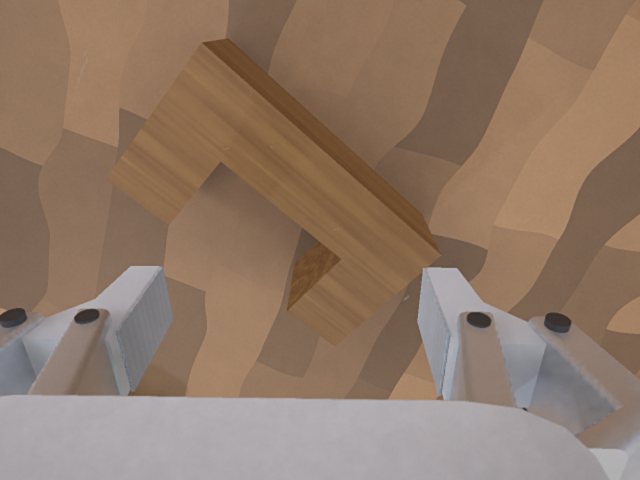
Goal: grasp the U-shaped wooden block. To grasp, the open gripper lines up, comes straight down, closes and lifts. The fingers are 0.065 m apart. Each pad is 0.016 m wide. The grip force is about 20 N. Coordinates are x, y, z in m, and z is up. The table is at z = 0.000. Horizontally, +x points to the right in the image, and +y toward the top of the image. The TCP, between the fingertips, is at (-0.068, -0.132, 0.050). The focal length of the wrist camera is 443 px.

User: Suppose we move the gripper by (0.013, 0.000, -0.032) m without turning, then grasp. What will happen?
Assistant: It's held firmly, and lifts cleanly.
